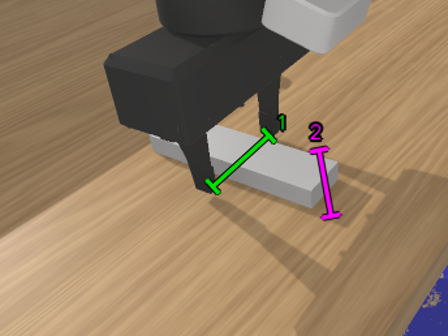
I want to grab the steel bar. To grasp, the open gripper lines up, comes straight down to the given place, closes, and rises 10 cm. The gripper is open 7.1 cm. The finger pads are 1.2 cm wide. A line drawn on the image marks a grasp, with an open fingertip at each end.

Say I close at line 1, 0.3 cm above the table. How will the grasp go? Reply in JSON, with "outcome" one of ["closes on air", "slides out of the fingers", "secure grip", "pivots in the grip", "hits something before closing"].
{"outcome": "secure grip"}
